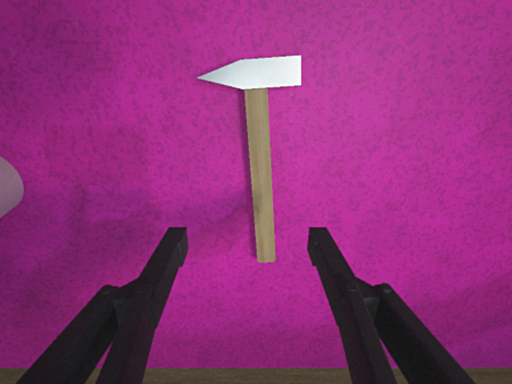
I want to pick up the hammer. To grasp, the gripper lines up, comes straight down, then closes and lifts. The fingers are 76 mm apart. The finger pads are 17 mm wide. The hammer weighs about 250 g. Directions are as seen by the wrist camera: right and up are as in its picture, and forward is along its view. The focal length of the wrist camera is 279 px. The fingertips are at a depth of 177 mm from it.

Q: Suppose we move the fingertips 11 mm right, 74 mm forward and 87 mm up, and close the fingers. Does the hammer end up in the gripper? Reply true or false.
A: true

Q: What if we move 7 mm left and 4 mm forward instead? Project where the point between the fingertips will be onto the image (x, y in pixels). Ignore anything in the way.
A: (237, 237)

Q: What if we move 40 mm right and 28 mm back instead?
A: (321, 247)
